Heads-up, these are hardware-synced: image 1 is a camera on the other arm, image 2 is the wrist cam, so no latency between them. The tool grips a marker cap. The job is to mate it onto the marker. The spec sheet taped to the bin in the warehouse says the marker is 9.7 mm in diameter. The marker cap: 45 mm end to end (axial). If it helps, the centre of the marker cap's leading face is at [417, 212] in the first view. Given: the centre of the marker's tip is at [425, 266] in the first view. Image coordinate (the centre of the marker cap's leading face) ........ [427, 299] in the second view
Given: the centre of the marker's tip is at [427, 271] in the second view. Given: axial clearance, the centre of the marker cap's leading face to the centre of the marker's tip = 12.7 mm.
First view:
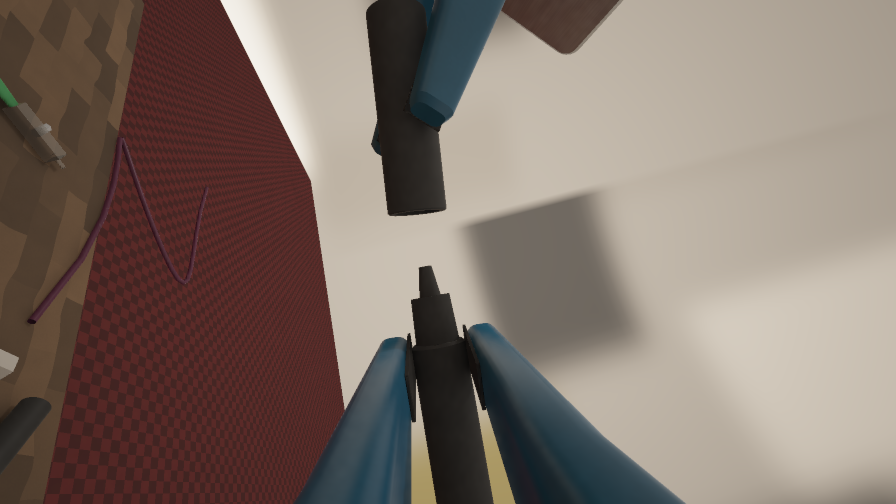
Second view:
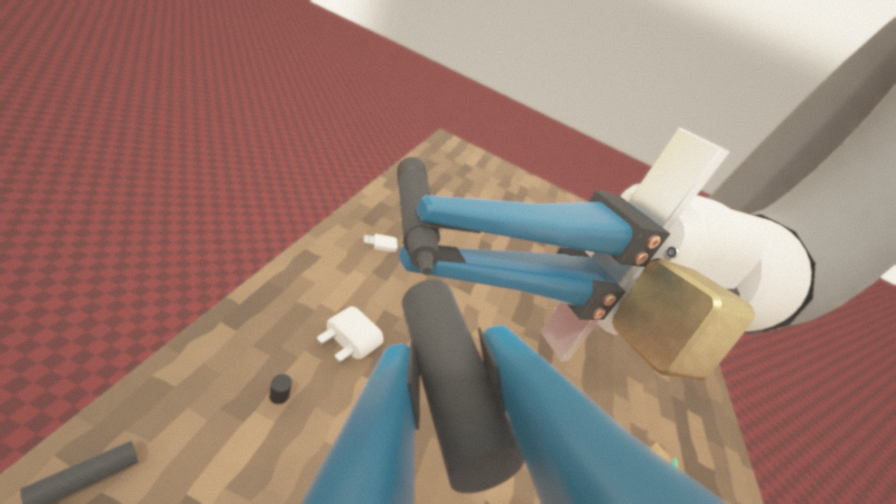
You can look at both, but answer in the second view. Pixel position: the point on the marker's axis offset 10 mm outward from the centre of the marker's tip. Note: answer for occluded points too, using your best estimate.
[430, 294]
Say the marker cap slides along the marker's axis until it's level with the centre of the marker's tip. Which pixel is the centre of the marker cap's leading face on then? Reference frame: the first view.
[426, 266]
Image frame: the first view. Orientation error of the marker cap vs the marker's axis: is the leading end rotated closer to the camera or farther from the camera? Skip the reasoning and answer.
Farther
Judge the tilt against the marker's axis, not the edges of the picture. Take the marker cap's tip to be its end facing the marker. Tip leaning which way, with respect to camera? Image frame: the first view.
Away from the camera.
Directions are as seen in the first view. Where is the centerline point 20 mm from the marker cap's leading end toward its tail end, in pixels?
[408, 126]
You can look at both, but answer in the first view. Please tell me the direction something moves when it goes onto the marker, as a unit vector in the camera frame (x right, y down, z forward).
[0.17, 0.98, -0.09]
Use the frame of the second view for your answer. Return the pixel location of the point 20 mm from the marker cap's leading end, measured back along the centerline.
[447, 358]
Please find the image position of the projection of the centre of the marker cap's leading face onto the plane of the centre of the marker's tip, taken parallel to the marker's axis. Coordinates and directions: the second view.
[422, 269]
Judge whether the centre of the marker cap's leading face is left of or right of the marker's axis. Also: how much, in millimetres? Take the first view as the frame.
0.3 mm right
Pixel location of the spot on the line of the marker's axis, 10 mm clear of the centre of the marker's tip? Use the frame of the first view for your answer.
[417, 223]
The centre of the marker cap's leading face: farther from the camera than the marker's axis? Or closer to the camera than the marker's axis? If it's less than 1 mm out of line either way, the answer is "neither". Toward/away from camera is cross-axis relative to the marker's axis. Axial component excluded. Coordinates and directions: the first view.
Farther
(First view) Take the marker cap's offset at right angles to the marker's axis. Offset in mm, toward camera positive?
-1.4 mm
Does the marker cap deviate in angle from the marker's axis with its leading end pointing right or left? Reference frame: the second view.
Left
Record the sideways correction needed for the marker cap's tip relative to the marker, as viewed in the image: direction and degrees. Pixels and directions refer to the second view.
Right, 8°
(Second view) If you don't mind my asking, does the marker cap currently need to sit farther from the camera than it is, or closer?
farther
